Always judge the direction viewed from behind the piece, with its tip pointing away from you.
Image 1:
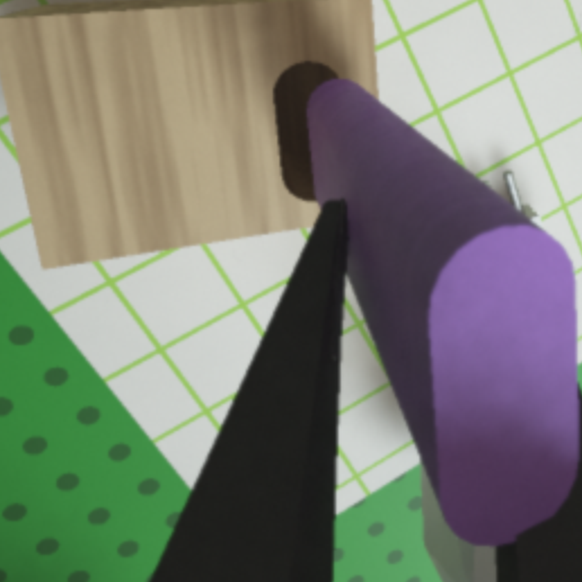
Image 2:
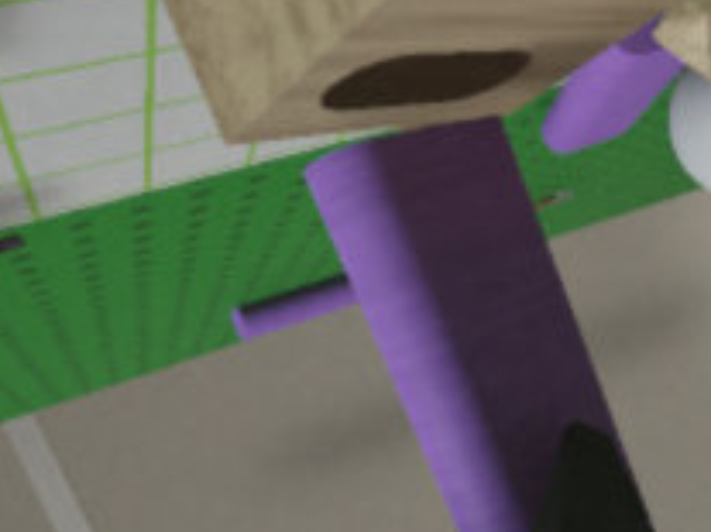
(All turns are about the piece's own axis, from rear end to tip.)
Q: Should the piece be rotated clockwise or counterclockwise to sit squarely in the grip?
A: Clockwise
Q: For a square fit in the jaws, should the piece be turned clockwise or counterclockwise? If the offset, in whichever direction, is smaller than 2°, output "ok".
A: Clockwise
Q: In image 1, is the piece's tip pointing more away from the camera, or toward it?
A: Away
